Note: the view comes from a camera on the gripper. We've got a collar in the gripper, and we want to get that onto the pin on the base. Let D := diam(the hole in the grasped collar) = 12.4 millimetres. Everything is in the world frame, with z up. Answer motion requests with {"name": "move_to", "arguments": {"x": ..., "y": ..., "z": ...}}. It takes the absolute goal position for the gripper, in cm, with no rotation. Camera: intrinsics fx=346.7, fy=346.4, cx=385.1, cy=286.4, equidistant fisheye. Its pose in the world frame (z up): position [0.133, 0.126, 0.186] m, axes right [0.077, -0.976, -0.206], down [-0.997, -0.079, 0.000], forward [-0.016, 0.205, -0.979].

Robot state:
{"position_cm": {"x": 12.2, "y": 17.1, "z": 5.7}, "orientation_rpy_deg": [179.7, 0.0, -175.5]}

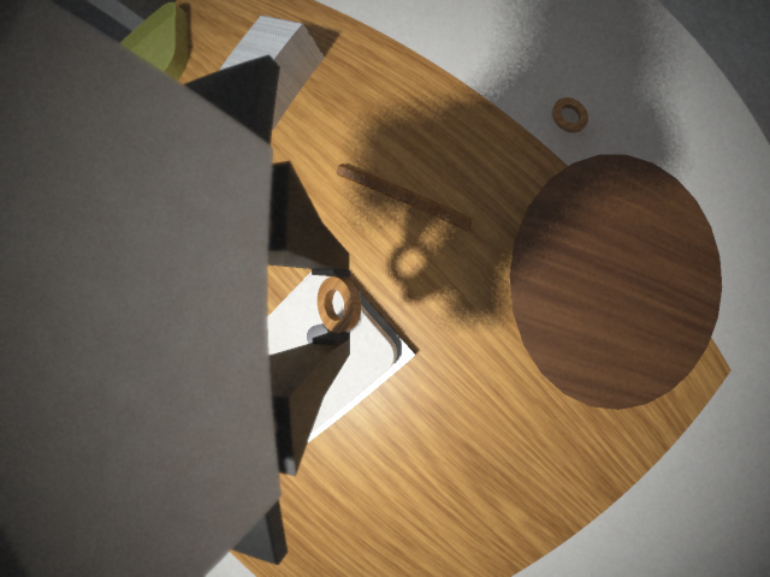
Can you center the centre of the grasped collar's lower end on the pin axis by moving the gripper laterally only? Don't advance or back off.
{"name": "move_to", "arguments": {"x": 10.4, "y": 18.7, "z": 5.7}}
